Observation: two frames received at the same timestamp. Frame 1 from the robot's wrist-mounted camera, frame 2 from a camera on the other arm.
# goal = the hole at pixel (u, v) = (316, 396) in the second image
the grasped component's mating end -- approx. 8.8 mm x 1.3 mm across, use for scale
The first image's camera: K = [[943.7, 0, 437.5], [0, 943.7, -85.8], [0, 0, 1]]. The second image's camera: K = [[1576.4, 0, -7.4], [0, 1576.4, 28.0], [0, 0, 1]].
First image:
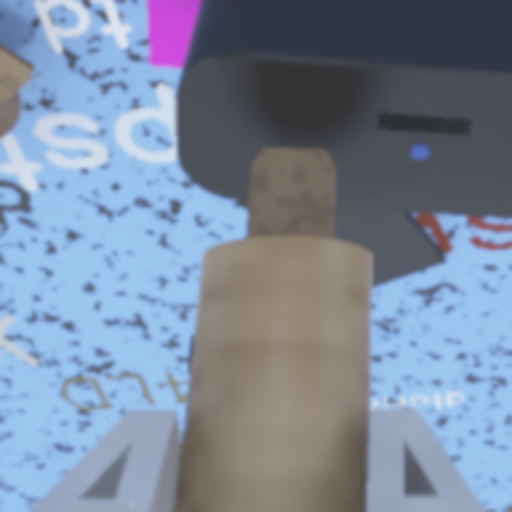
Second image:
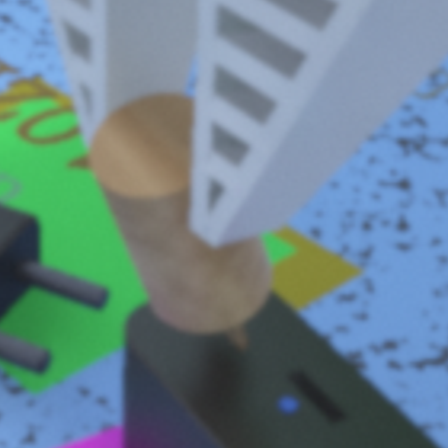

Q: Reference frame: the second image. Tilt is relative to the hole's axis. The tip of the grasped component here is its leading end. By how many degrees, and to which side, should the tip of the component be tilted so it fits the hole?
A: 15.0° to the left

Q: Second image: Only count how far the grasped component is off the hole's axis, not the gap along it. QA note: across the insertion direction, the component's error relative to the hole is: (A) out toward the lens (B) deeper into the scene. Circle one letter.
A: B

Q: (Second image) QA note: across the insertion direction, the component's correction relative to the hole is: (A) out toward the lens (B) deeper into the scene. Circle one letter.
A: A

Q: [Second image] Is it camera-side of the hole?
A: No.

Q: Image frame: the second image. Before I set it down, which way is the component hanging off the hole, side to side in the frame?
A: Left

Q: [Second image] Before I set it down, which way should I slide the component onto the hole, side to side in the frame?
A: Right

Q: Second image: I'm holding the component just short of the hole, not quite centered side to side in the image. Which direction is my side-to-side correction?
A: Rightward.

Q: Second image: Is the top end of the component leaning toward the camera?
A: Yes

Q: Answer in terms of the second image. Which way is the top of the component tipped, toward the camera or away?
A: toward

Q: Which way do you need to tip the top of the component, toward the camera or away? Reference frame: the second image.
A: away

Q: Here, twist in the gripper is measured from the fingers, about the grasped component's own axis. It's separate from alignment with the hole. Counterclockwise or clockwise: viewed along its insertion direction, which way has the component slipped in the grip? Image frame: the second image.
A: It has slipped clockwise in the grip.
